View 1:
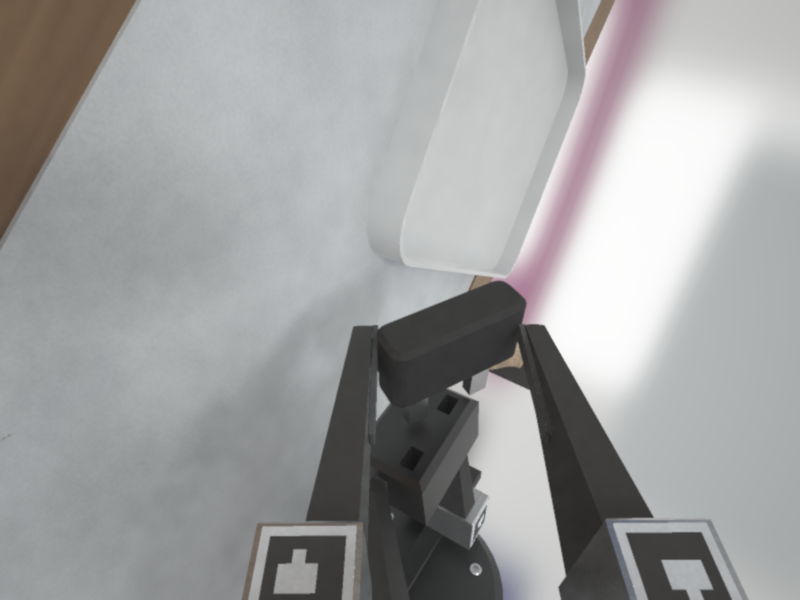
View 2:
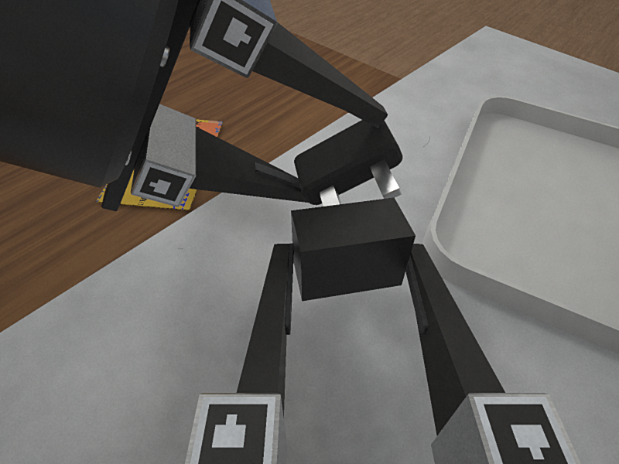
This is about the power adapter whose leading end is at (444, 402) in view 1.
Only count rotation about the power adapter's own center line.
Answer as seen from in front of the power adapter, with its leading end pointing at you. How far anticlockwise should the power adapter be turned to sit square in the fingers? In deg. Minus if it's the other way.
+28.7
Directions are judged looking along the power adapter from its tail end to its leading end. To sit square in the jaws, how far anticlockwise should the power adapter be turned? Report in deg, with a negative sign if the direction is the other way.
-28.7
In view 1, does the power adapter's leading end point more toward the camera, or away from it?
Away
